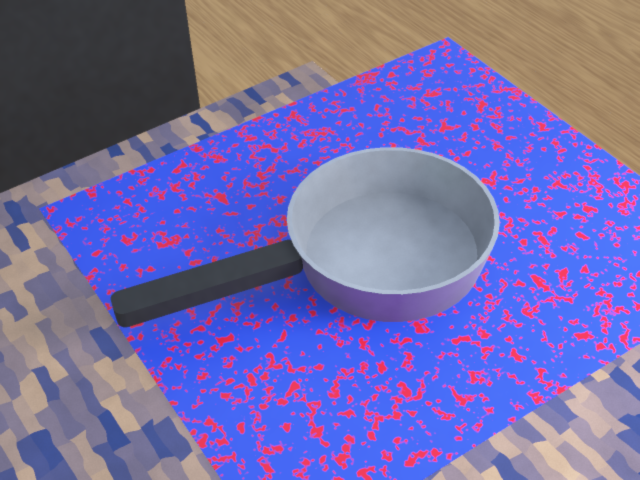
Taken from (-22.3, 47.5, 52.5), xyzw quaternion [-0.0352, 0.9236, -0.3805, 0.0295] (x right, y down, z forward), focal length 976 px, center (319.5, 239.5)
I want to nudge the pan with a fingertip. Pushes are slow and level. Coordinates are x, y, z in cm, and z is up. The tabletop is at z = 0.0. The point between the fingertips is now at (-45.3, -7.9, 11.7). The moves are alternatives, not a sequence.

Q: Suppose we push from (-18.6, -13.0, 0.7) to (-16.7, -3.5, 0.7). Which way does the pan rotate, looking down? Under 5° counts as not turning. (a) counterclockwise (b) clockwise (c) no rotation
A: a

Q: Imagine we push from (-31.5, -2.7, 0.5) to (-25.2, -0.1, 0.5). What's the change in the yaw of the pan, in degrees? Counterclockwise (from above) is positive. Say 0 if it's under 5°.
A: -21

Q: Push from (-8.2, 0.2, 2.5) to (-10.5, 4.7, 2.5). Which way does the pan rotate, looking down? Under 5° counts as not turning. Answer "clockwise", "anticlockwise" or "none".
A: anticlockwise

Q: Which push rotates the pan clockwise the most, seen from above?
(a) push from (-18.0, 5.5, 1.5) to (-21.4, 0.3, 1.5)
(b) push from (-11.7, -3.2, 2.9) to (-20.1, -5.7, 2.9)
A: (b)

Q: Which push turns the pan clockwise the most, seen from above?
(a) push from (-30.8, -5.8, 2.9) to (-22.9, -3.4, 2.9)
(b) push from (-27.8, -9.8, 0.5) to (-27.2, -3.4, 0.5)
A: (b)

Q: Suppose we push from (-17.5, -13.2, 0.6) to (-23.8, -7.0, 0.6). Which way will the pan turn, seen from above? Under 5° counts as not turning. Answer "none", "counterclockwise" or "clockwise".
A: clockwise

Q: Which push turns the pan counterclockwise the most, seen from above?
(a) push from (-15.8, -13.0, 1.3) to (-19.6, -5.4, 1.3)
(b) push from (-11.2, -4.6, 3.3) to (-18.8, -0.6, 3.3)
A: (b)

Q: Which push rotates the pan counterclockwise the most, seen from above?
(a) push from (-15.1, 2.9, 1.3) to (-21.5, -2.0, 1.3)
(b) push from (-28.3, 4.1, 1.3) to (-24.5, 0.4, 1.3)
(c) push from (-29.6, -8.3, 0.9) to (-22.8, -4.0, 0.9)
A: (a)
